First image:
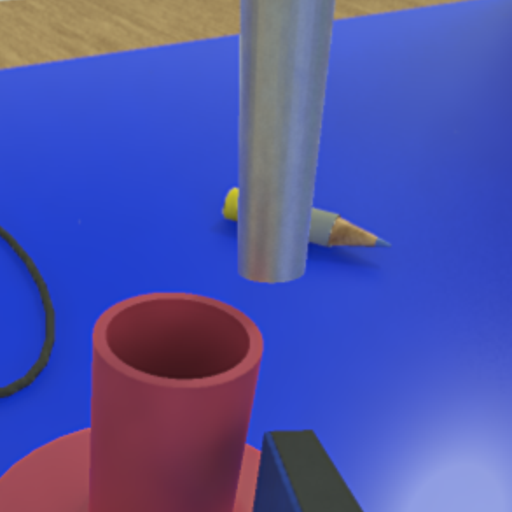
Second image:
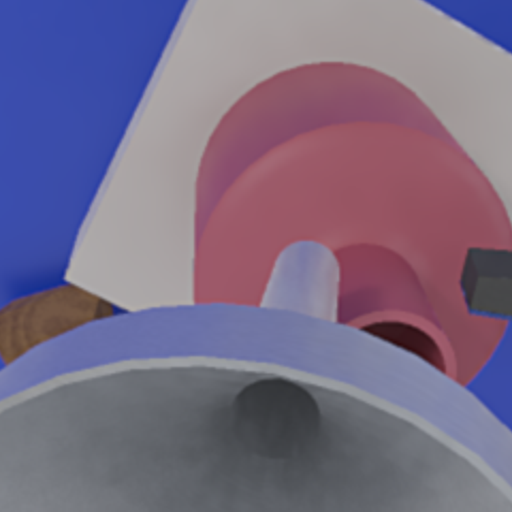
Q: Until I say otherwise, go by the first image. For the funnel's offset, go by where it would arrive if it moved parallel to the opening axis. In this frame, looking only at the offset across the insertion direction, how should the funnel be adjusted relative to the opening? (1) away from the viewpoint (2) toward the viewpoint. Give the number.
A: 2
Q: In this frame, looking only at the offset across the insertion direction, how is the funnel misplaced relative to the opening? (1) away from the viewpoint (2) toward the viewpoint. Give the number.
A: 1
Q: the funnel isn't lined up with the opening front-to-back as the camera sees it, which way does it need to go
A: forward, toward the camera
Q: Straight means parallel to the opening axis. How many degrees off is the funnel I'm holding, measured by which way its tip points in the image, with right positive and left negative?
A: 6°
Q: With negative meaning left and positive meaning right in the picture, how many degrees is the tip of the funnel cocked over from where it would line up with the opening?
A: 6°
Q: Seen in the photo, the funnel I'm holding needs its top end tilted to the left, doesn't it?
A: No
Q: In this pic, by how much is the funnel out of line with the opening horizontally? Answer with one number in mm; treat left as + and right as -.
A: -13 mm
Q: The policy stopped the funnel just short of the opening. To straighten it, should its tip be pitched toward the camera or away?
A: Its tip should be pitched away from the camera.
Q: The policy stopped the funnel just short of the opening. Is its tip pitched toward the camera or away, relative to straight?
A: Its tip is pitched toward the camera.
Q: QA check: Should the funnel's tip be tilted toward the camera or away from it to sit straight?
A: The tip should be tilted 7° away from the camera.
